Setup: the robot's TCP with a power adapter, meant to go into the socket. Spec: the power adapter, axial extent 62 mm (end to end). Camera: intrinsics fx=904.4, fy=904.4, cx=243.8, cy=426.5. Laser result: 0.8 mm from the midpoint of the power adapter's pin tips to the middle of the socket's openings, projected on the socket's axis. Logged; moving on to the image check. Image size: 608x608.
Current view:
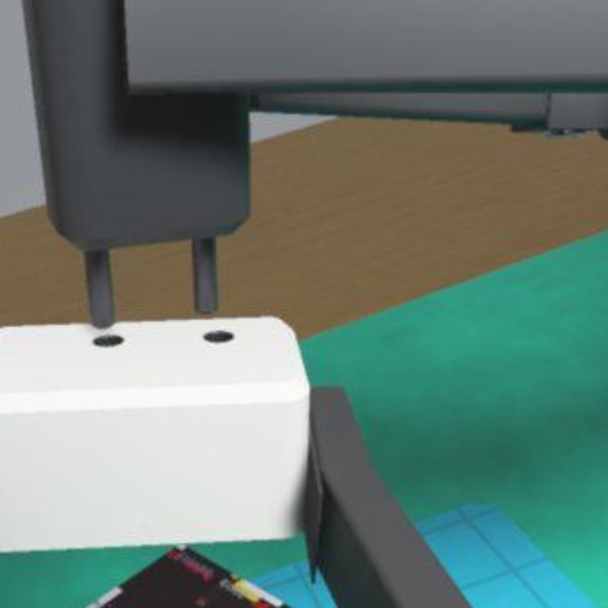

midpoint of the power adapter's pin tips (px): [155, 318]
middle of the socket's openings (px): [163, 338]
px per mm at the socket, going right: 5.8
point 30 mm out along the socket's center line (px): [152, 161]
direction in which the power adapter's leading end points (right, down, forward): [0.02, 0.88, 0.48]
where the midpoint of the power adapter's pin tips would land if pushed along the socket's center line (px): [156, 322]

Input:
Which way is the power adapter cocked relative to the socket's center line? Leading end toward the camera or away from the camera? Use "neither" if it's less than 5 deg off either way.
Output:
neither

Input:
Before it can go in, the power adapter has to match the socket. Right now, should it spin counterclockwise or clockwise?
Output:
clockwise

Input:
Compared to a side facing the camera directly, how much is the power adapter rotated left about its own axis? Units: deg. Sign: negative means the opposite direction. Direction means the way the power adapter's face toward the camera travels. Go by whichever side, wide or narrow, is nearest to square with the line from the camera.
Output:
-13

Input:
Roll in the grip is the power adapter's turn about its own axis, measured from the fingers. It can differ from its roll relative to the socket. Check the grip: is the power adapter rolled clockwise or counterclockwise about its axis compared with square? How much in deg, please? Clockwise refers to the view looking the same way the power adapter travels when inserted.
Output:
counterclockwise, 8 deg

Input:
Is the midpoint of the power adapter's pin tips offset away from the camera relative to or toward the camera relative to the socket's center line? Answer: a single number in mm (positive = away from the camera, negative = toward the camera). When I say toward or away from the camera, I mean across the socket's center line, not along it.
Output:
+7.9
